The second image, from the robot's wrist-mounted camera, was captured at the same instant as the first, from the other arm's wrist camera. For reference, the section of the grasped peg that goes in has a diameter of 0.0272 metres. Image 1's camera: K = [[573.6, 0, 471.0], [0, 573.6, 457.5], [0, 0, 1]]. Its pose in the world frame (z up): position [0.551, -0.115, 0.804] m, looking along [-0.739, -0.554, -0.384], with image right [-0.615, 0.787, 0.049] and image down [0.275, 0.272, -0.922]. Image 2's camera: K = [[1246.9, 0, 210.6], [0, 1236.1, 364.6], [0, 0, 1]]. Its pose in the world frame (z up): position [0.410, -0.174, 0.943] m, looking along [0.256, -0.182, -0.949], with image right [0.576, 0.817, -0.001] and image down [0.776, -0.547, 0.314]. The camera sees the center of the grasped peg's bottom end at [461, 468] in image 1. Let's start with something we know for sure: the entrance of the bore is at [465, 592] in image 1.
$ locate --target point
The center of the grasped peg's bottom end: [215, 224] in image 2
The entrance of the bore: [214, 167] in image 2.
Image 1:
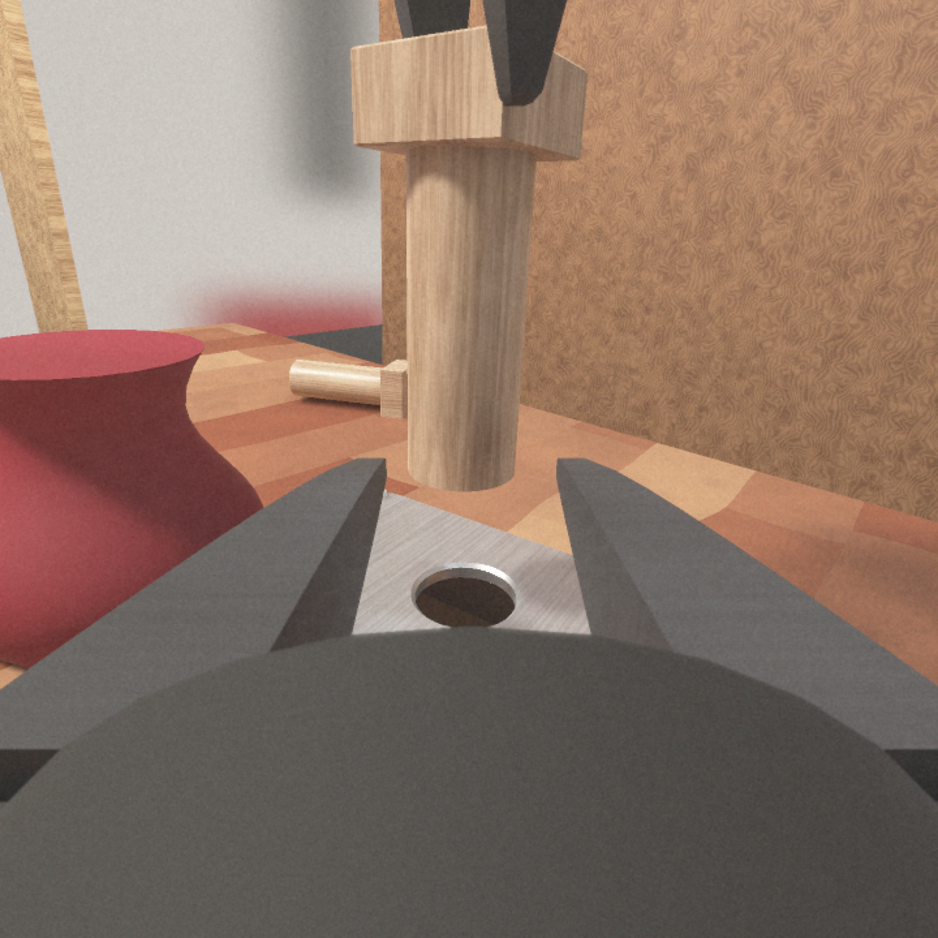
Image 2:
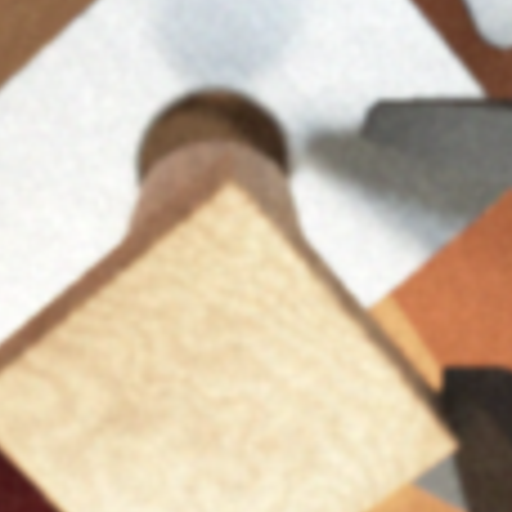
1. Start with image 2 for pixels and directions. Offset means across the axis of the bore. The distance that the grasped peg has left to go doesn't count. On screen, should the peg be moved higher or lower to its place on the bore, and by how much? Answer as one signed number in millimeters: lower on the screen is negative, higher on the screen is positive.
+3.1 mm
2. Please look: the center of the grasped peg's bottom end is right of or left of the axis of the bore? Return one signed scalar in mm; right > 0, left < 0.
0.2
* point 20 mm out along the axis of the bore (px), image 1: [469, 531]
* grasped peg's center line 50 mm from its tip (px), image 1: [468, 262]
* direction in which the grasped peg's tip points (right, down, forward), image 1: [-0.04, 0.92, 0.38]
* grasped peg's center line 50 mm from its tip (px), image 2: [213, 311]
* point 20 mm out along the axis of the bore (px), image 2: [214, 185]
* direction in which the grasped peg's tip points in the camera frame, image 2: [0.01, -0.32, 0.95]
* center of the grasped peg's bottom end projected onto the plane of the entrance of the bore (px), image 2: [215, 183]
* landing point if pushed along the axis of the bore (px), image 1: [455, 594]
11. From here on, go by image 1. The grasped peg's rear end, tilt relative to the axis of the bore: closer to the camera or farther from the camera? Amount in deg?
farther, 0.3°
